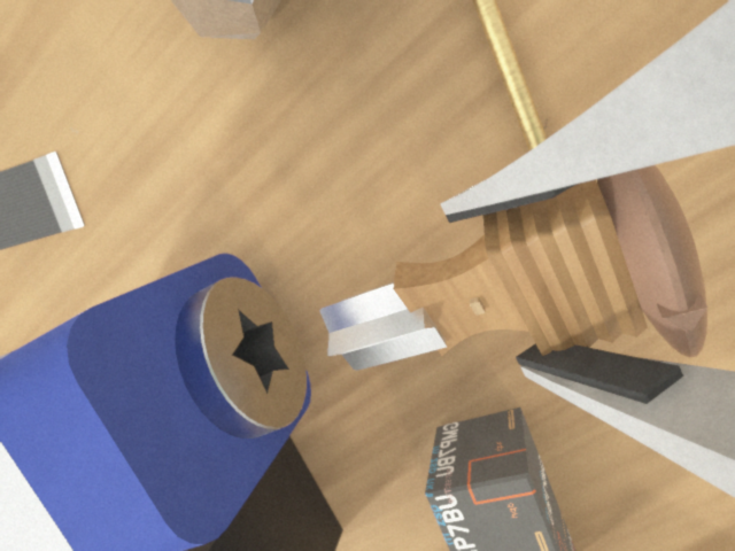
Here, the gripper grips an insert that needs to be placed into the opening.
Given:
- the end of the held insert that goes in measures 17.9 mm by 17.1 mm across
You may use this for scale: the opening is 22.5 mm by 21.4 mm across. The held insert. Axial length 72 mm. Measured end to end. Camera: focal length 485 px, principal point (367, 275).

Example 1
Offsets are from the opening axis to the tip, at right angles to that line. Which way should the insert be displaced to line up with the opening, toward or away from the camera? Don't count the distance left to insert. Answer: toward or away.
toward

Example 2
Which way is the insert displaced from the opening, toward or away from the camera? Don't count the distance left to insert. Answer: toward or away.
away

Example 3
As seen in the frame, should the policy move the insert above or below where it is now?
Above

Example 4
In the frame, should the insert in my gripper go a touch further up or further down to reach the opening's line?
up

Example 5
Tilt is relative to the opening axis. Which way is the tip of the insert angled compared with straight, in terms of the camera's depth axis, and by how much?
Away from the camera, 6°

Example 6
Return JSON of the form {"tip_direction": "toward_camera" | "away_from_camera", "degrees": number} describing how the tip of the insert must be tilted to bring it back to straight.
{"tip_direction": "toward_camera", "degrees": 6}

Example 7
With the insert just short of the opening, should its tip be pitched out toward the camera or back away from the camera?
Out toward the camera

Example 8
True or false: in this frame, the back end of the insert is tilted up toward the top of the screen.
False

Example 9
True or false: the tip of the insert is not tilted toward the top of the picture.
False

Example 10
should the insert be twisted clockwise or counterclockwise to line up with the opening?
clockwise

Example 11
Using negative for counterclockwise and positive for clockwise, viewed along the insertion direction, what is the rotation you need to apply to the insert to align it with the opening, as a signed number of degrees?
+26°

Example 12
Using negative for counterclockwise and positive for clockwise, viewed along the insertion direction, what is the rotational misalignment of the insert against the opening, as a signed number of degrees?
-26°
